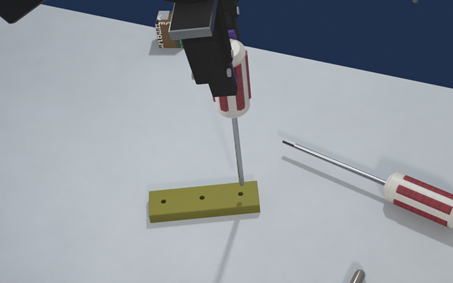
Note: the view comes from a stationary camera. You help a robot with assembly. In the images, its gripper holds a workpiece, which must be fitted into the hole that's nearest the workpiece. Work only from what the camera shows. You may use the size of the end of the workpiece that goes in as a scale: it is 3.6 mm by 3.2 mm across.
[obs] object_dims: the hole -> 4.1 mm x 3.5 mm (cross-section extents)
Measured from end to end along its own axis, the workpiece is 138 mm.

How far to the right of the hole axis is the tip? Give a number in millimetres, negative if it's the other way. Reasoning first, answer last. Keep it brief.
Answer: Tip at (241, 184), hole at (240, 193)
Gap along the axis ≈ 11.7 mm
Pushed straight in, it lands at (243, 195)
Its miss has a component of 2.2 px right
Scale that way ≈ 1.43 px/mm
Offset = 2.2 / 1.43 = 1.5 mm
=> 1.5
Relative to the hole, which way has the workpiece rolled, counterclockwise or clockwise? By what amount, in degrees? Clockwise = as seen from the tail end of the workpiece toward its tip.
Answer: Can't tell exactly from this view: somewhere between 39° clockwise and 20° counterclockwise. A closer look or another angle would help.
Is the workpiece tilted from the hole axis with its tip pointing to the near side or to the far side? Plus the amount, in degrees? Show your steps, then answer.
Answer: Tip at (241, 184)
50 mm back along its center line: (237, 141)
If it were straight, that would be at (236, 133)
The difference has a component of 7.2 px to the near side
At about 1.11 px/mm, that's 7.2 / 1.11 = 6.5 mm
Its tail end leans asin(6.5 / 50) = 7° that way, so its tip points to the far side
=> Far side, 7°
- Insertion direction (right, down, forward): [0.08, 0.69, 0.72]
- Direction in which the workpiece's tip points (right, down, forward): [0.08, 0.59, 0.80]
